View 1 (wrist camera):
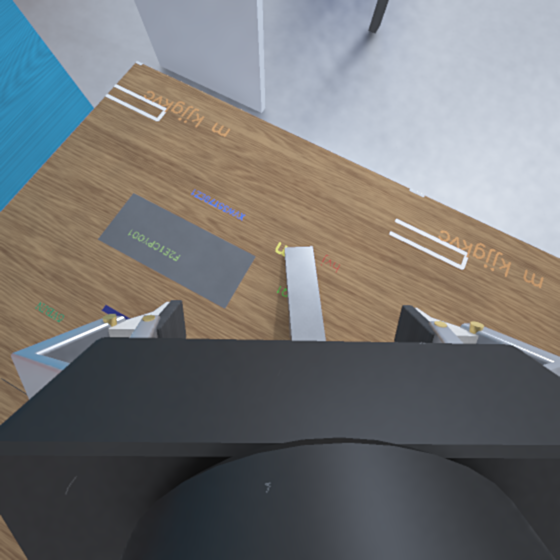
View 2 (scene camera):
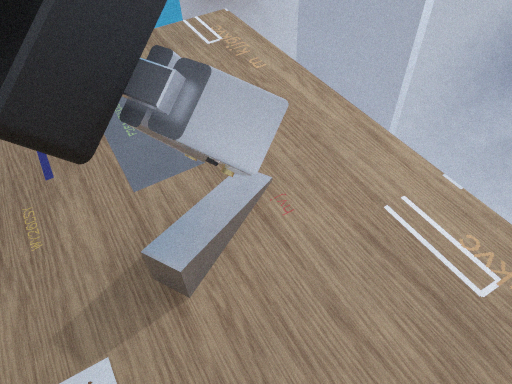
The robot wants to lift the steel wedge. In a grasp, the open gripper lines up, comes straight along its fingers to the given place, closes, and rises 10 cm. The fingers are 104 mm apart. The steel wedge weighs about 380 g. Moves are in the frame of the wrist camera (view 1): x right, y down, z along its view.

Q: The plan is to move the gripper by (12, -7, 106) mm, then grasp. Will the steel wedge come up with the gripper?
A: Yes

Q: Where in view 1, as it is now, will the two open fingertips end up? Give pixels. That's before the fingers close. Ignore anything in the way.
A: (242, 292) and (356, 295)
